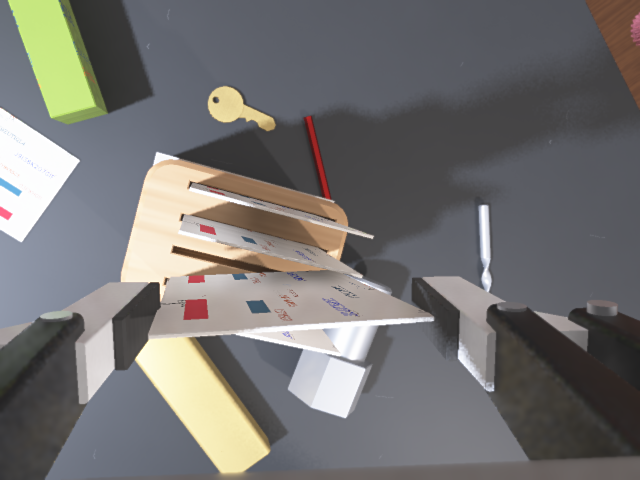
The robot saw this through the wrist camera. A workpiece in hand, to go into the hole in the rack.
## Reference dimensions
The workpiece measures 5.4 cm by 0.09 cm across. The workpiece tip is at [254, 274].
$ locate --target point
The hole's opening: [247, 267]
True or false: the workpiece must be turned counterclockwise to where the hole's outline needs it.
False
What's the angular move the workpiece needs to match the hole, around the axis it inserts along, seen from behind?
15.9 degrees clockwise
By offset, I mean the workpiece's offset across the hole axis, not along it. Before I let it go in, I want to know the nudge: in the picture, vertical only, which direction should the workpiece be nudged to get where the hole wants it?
Down
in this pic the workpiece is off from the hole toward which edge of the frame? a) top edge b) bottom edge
a
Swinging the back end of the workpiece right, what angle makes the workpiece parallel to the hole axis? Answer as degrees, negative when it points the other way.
-0.1
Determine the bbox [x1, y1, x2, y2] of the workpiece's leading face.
[174, 269, 329, 279]
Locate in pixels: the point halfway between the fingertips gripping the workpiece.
[287, 300]
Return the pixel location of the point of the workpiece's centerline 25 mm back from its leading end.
[263, 284]
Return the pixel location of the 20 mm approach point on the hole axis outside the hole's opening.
[252, 276]
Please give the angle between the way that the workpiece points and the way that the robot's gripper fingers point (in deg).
9.5 deg
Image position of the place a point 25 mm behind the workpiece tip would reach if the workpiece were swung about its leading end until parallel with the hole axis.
[262, 289]
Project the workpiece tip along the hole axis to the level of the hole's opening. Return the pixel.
[248, 263]
